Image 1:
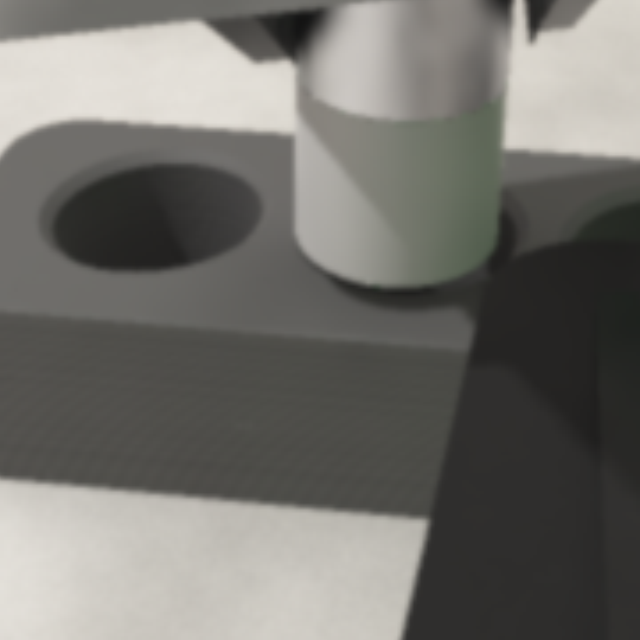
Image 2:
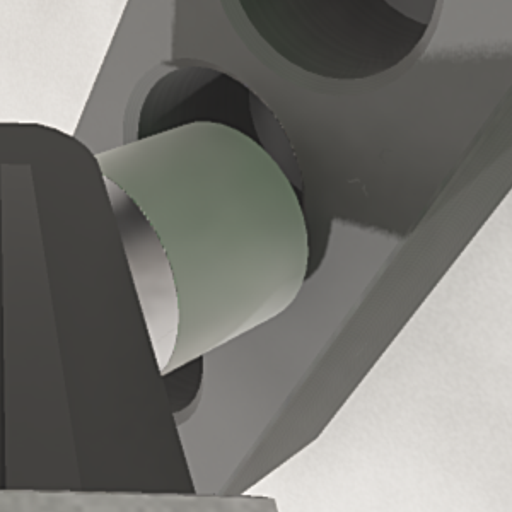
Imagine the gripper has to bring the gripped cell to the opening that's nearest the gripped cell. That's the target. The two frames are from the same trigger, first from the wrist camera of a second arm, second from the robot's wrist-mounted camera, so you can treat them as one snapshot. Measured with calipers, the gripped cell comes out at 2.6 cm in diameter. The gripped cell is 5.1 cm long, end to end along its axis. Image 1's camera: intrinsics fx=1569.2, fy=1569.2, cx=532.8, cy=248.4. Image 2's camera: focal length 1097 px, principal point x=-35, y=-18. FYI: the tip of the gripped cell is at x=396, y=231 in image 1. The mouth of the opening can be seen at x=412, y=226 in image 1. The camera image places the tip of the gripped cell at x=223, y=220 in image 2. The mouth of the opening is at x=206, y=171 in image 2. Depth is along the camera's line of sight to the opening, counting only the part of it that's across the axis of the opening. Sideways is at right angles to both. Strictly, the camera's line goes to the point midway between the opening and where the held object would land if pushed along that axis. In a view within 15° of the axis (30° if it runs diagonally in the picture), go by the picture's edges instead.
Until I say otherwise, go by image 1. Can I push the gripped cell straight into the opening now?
No. Tilt the gripped cell's back end 4° left, pivoting on its tip. Move the gripped cell 2.1 mm right and 6.5 mm to the far side. Then push it straight in.

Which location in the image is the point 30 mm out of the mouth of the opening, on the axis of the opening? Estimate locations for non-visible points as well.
x=403, y=23

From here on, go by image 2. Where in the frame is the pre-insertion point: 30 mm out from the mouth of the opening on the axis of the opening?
x=38, y=249

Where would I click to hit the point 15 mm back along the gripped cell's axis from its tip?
x=143, y=254

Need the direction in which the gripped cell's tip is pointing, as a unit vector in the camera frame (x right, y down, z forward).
[0.78, -0.14, 0.60]

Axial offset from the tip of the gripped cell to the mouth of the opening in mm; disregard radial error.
3.6 mm

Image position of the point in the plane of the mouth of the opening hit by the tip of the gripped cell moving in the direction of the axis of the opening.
x=241, y=211

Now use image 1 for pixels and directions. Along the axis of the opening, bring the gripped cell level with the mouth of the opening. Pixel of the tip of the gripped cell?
x=397, y=254
